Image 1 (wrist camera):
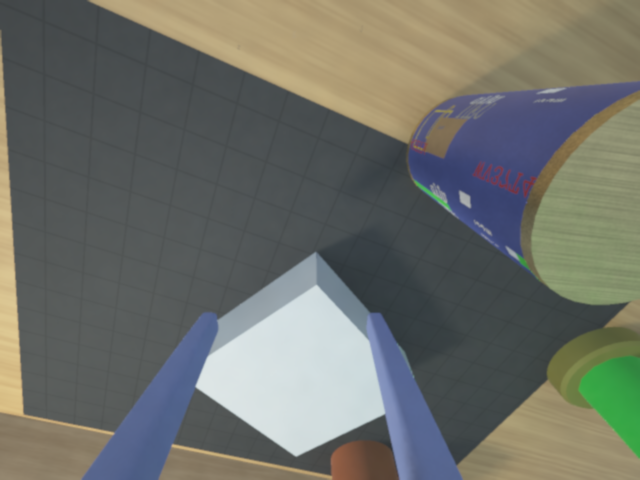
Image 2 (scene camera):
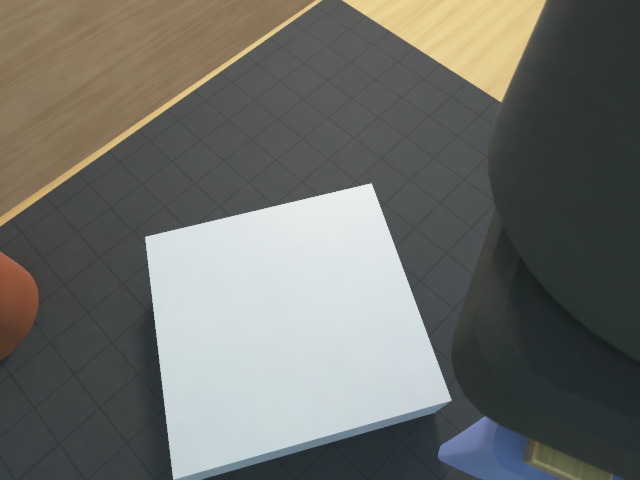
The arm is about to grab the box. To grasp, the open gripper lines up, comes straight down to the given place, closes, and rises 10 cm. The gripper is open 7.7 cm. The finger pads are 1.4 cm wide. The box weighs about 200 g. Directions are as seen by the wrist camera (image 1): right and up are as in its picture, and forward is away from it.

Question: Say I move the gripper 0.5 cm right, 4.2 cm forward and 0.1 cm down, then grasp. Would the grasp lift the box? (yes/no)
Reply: no
